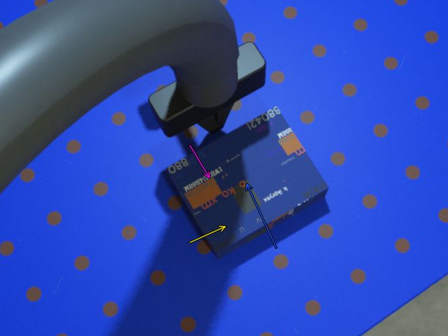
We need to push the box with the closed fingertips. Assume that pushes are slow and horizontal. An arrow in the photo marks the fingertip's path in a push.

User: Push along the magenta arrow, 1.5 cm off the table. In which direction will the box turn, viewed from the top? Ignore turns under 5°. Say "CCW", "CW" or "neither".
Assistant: CCW
